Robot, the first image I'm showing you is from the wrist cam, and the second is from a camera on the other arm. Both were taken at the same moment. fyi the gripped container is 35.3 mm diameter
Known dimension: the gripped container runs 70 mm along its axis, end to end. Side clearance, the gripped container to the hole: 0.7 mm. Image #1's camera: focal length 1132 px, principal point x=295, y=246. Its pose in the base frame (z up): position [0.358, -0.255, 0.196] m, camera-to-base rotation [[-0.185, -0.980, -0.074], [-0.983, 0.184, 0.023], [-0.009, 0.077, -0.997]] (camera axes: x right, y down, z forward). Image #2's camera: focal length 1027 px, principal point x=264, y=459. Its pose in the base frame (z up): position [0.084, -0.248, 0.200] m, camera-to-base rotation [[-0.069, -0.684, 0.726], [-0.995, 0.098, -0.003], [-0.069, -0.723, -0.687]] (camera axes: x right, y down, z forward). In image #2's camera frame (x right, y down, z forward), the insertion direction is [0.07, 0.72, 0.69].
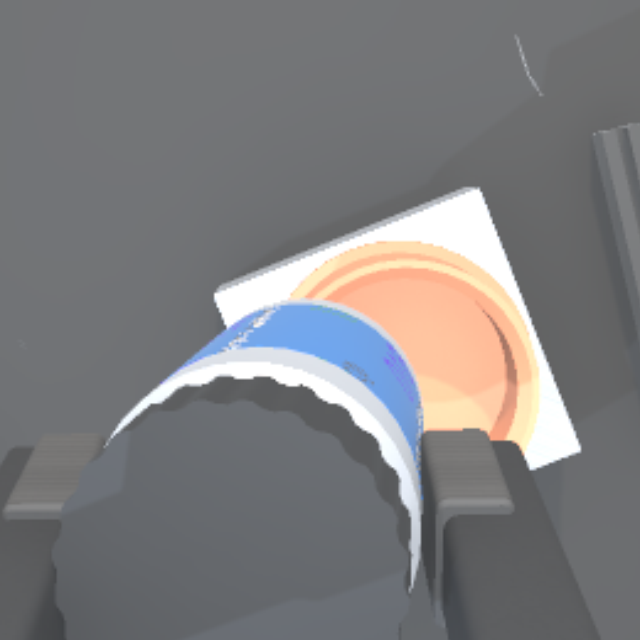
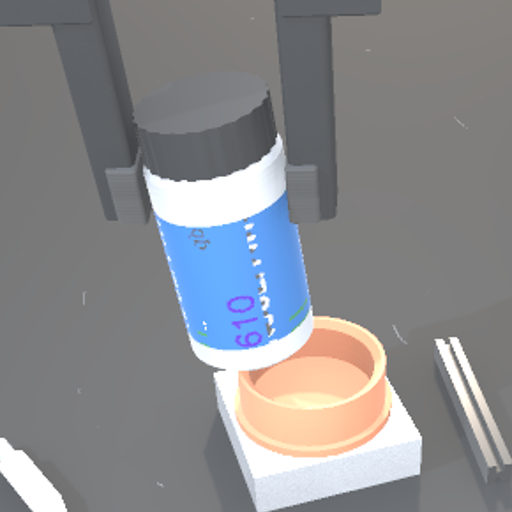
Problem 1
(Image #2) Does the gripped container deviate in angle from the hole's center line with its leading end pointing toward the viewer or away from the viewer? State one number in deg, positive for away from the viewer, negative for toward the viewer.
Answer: -1
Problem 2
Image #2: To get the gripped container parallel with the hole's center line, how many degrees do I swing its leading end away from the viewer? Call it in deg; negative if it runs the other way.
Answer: 1
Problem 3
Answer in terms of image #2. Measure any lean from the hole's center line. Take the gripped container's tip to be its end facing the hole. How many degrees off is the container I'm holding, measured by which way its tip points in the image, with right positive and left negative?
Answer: 6°
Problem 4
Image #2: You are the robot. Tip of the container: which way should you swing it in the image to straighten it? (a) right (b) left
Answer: b
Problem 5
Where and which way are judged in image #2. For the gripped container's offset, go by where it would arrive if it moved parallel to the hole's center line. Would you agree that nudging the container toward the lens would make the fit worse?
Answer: No
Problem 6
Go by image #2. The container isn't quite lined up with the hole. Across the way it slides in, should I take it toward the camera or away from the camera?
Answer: toward
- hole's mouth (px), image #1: x=406, y=392
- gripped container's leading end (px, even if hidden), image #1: x=307, y=410
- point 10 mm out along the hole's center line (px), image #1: x=412, y=406
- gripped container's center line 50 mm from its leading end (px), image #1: x=259, y=511
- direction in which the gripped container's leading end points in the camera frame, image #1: [0.12, -0.08, 0.99]
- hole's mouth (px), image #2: x=310, y=360
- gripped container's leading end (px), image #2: x=253, y=336
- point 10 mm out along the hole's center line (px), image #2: x=309, y=332
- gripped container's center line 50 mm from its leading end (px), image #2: x=217, y=176
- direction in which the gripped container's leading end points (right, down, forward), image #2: [0.17, 0.72, 0.67]
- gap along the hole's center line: 9 mm
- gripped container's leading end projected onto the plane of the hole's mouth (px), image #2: x=255, y=361
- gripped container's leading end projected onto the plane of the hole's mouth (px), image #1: x=307, y=398
